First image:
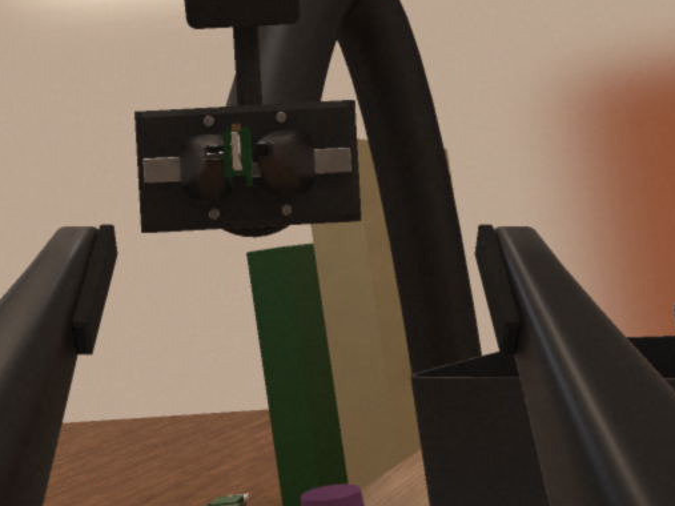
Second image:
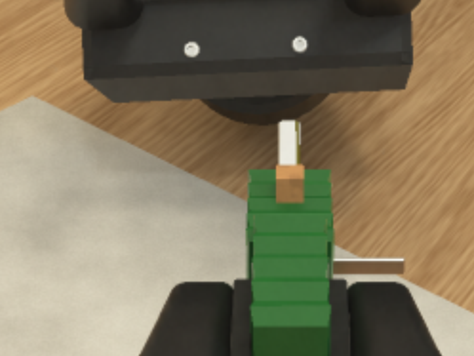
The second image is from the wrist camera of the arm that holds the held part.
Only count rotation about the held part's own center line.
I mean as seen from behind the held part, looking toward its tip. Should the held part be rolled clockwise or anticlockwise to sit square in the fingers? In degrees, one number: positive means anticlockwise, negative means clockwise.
0

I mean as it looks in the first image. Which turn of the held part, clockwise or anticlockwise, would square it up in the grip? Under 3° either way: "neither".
neither
